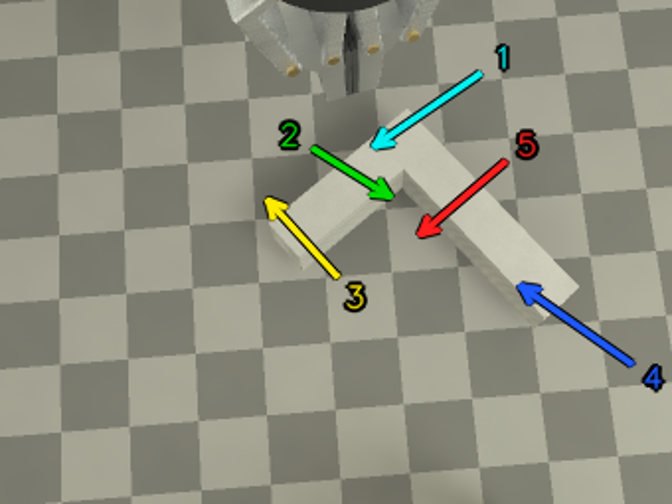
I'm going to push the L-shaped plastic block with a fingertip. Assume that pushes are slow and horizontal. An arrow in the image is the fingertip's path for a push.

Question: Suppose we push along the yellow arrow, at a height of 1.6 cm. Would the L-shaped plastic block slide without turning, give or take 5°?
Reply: No.
